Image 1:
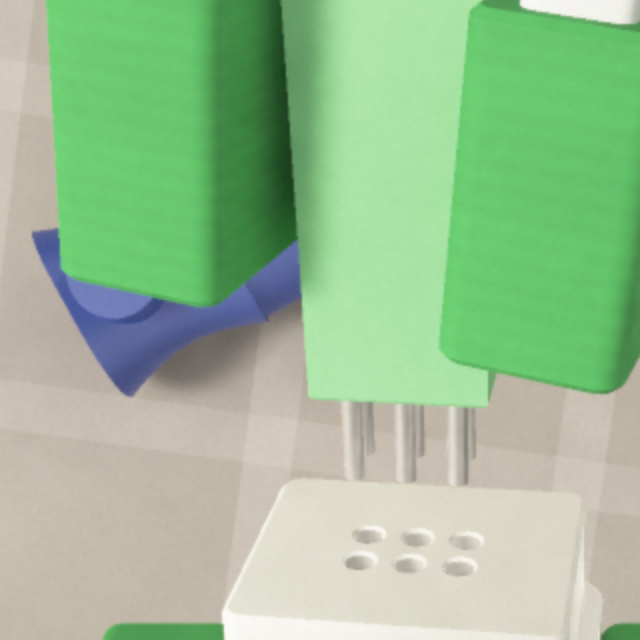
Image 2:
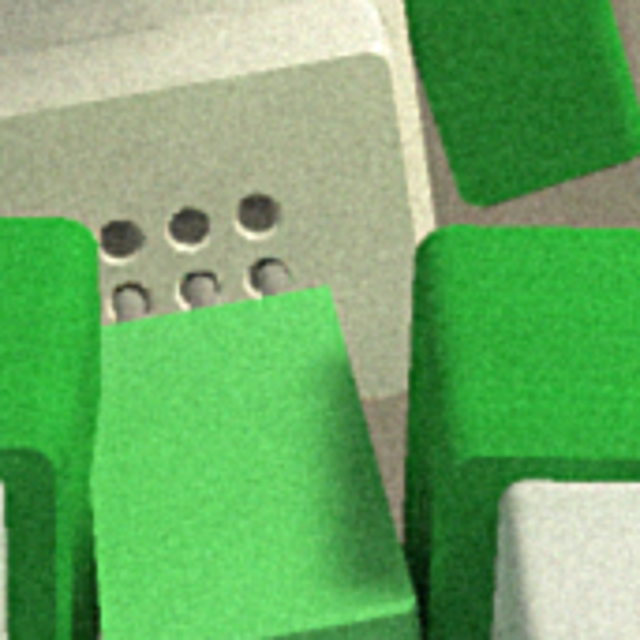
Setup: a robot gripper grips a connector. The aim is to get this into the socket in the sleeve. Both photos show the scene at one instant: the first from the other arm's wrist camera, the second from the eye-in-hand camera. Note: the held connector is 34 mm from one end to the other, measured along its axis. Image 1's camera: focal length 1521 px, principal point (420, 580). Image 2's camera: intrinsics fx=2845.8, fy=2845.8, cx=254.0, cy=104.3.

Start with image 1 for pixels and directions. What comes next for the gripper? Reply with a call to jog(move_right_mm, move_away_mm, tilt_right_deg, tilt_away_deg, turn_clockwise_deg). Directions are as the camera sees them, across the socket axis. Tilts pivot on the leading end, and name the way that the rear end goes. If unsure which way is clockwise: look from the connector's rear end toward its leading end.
jog(0.0, -0.3, 0, 0, 0)
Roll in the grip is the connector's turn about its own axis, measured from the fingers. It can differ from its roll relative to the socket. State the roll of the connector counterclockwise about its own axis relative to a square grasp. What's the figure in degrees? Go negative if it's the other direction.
10
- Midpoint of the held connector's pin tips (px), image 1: (410, 466)
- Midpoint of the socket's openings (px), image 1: (413, 550)
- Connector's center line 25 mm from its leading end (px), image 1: (399, 92)
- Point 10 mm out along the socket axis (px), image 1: (408, 422)
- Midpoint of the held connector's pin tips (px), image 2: (206, 321)
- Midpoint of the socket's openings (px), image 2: (194, 260)
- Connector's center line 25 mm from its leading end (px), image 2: (254, 593)
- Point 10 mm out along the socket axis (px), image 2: (211, 348)
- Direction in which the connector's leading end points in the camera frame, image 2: [-0.09, -0.36, 0.93]
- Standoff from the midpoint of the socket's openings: 6.5 mm
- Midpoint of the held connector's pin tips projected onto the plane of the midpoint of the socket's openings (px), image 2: (196, 265)
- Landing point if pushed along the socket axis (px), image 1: (413, 548)
